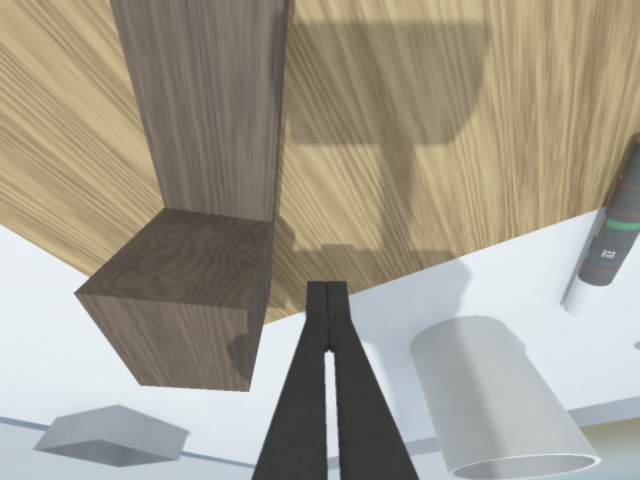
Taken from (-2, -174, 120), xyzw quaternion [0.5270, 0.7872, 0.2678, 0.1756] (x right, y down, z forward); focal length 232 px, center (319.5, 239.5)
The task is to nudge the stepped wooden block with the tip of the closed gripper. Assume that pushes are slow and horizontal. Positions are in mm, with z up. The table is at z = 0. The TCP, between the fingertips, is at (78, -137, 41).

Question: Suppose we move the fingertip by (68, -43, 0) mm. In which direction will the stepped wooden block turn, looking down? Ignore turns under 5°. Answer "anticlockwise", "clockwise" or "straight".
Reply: clockwise

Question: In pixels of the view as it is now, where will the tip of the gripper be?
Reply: (218, 335)

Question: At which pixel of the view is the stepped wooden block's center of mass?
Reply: (212, 264)

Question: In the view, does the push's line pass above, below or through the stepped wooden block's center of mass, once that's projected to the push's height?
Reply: Below it

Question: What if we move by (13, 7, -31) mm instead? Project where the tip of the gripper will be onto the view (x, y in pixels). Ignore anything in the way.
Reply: (326, 264)
